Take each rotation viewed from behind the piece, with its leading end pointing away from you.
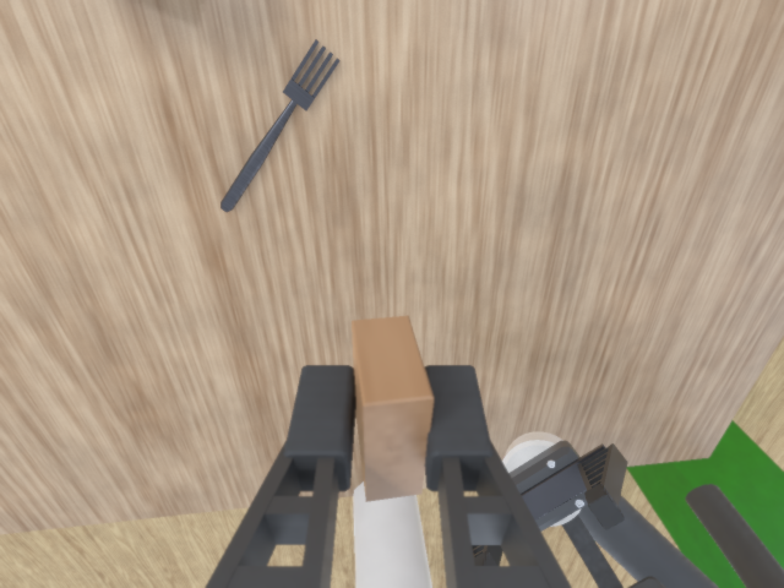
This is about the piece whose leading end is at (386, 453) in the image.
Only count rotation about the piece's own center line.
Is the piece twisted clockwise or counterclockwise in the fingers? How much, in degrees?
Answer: Counterclockwise, 9°

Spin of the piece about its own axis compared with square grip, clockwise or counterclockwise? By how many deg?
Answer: Counterclockwise, 9°

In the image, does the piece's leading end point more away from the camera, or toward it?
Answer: Away
